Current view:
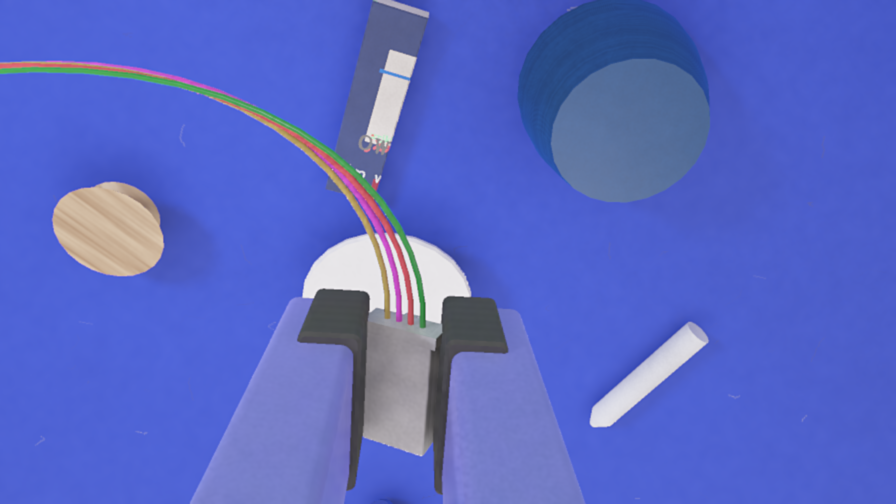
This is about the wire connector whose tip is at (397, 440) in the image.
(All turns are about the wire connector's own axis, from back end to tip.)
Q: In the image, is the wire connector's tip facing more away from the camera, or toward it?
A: Away
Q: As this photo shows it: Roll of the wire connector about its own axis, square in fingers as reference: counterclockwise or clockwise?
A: Clockwise
